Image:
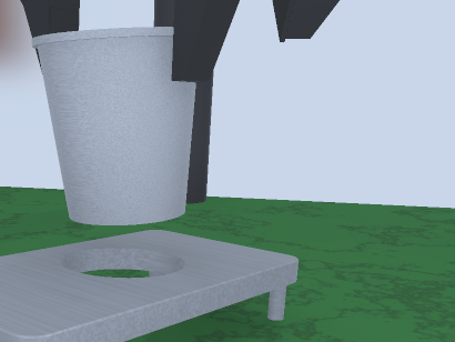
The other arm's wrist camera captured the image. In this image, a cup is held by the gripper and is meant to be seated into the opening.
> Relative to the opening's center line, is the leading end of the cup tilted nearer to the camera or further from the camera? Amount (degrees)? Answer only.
1 degree further

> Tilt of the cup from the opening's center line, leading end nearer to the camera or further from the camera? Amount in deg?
1 degree further

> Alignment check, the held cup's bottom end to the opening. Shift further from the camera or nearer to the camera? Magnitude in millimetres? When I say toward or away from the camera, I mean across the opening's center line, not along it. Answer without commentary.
8.1 mm nearer

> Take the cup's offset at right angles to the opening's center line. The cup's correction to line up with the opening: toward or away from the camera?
Toward

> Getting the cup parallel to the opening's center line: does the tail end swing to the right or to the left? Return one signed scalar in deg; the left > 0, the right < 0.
-4

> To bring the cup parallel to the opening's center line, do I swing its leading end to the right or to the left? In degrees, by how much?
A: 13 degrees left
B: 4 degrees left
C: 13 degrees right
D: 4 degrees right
B
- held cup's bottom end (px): x=127, y=213
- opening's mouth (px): x=123, y=261
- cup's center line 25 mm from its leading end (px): x=122, y=128
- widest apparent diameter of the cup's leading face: 116 px
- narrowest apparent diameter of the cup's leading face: 22 px
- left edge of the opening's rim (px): x=60, y=260
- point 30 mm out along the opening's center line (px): x=125, y=159
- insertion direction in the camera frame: [-0.02, 0.96, 0.29]
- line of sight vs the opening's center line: 76 degrees
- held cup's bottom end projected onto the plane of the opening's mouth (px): x=126, y=255
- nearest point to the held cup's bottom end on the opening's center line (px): x=123, y=217
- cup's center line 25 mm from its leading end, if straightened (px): x=129, y=128
